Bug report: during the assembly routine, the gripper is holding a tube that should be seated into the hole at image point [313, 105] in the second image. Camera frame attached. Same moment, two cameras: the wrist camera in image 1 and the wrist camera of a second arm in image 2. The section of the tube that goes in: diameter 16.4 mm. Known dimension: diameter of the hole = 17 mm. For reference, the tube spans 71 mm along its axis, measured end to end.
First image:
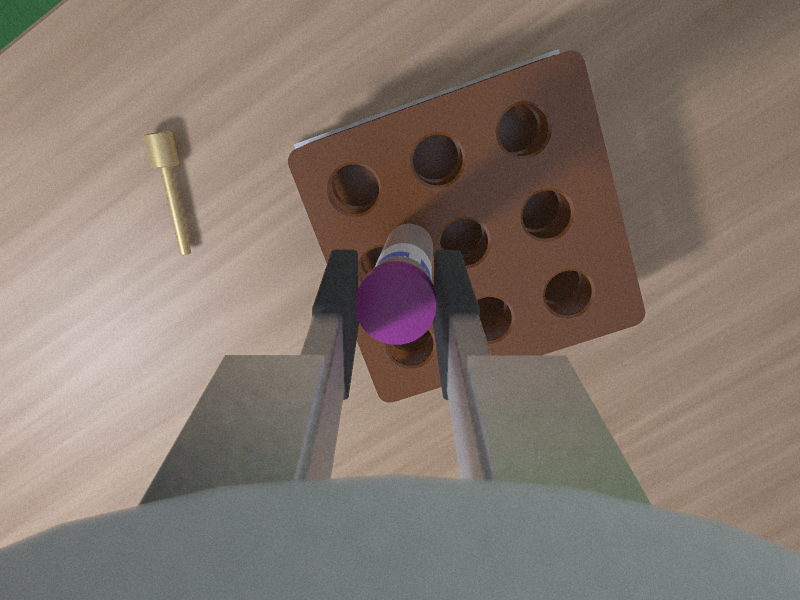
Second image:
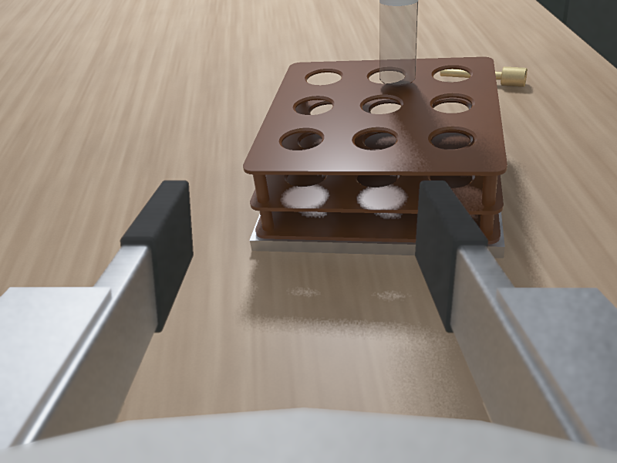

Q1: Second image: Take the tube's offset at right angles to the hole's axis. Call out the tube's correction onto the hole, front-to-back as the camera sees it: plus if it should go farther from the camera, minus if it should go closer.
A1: -13 mm

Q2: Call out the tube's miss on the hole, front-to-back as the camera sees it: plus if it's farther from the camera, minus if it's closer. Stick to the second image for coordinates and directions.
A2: +13 mm

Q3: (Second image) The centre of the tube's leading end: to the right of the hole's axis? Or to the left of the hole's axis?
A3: right

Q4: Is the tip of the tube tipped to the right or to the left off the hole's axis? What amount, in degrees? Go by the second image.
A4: 2.4 deg left

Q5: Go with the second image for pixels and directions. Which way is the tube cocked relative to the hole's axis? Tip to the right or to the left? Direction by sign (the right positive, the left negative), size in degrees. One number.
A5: -2.4

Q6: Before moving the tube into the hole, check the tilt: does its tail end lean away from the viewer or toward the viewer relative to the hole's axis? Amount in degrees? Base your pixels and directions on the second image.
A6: 3.2 deg away

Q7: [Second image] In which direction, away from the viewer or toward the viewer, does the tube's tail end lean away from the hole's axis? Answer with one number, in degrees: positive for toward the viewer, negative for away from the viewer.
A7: -3.2
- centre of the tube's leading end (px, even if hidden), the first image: [409, 246]
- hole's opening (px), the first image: [489, 319]
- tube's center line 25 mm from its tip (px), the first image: [405, 262]
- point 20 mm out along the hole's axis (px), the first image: [497, 339]
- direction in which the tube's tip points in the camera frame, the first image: [0.06, -0.28, 0.96]
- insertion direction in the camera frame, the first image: [-0.01, -0.30, 0.96]
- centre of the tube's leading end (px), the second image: [397, 79]
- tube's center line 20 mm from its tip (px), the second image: [398, 35]
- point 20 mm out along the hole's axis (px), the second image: [309, 62]
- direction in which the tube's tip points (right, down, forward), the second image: [0.06, 0.83, 0.56]
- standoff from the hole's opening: 3 mm
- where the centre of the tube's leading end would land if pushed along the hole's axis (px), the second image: [397, 85]
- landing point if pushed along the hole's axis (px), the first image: [409, 244]
